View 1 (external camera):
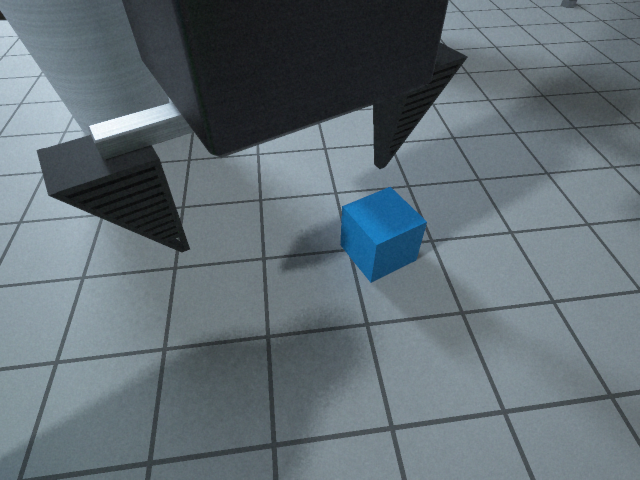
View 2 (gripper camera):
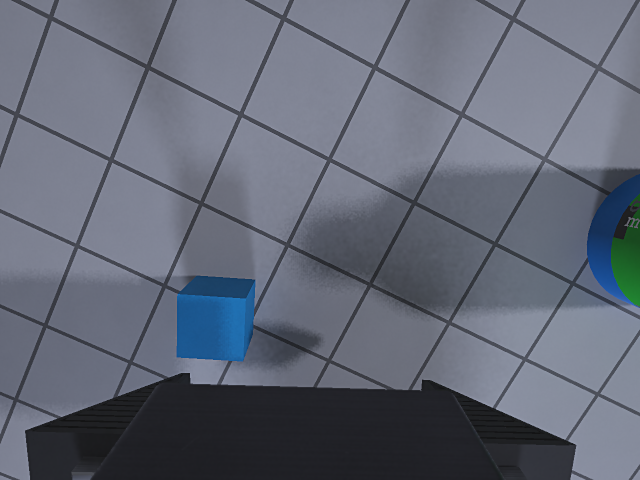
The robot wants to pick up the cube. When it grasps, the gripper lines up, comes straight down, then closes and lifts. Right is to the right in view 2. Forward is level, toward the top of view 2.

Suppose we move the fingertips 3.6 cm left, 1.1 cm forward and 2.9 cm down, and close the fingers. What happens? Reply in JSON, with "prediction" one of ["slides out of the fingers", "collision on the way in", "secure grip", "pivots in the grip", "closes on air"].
{"prediction": "secure grip"}
